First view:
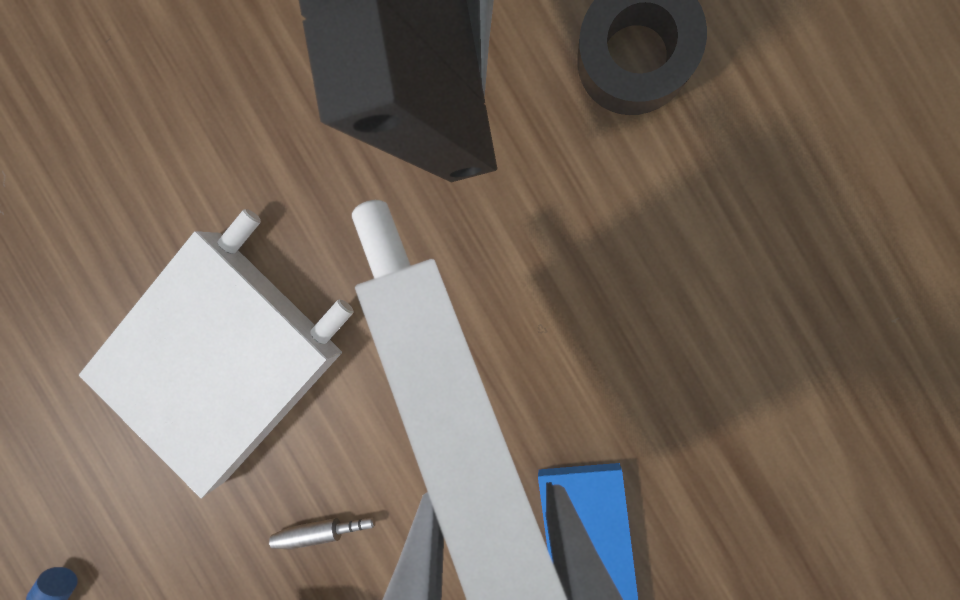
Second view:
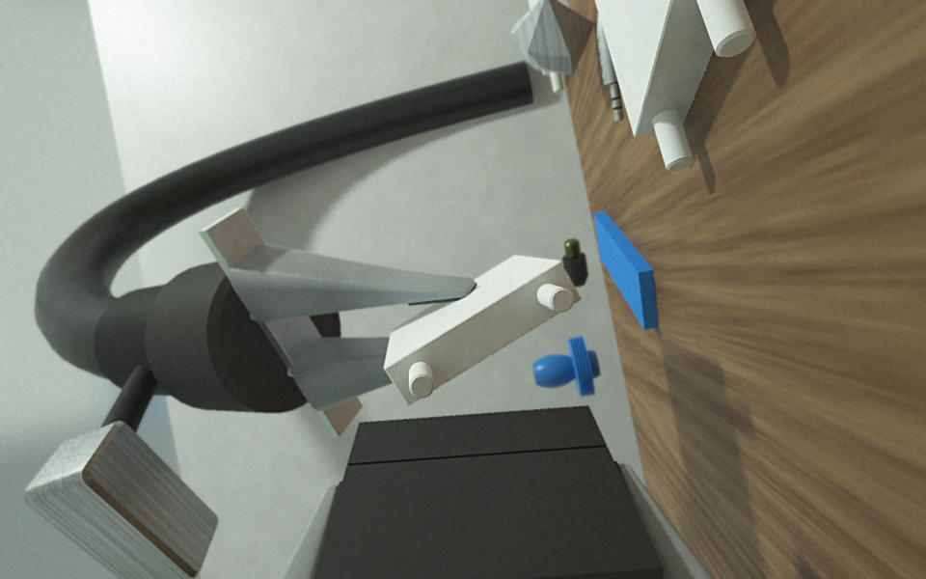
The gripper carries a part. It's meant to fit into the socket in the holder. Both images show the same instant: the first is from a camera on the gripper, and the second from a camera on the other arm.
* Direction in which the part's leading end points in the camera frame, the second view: [0.10, 0.09, -0.99]
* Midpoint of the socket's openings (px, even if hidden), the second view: (475,434)
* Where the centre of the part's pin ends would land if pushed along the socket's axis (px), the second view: (497,369)
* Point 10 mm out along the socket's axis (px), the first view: (438,202)
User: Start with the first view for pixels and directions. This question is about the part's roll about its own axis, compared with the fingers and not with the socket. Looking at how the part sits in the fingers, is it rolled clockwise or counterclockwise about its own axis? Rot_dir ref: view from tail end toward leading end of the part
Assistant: Clockwise
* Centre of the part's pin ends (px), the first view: (379,245)
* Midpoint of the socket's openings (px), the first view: (429,152)
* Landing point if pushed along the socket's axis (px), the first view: (367,179)
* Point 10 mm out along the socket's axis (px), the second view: (473,412)
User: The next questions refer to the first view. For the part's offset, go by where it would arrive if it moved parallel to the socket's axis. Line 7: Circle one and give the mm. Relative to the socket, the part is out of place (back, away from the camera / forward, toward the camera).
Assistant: Back, away from the camera, 12.9 mm
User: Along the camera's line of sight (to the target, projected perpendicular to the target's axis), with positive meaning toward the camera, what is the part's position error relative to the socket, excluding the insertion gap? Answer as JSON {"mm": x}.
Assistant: {"mm": -12.9}
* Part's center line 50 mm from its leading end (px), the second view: (470,316)
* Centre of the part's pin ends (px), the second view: (492,343)
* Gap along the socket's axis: 14.8 mm
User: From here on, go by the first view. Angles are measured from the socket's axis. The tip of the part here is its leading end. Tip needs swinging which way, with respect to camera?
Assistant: Toward the camera.
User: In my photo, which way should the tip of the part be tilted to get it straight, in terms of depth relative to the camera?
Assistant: Toward the camera
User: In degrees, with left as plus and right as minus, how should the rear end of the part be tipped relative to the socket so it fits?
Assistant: +10°
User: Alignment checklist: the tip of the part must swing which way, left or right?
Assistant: right
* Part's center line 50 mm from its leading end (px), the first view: (461,466)
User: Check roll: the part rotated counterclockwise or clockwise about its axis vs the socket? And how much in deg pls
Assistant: Clockwise, 26°
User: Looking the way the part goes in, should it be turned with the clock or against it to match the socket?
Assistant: Against it
